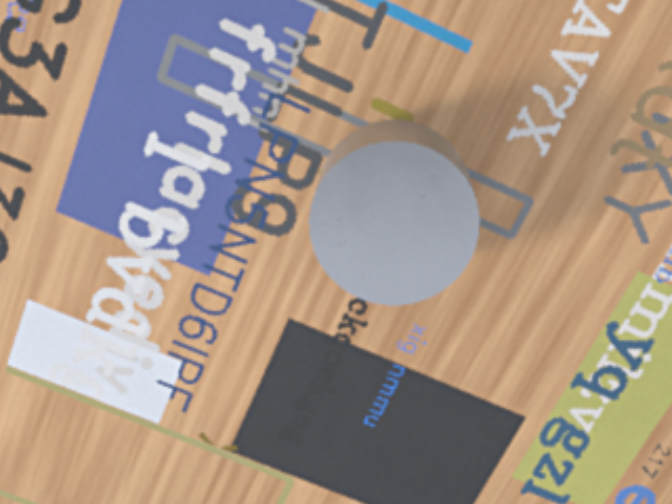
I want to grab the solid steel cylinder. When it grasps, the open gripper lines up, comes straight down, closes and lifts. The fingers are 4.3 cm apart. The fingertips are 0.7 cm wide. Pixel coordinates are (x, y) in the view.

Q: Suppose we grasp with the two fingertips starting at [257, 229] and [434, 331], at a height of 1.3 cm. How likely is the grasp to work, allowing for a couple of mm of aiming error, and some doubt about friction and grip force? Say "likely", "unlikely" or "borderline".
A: unlikely
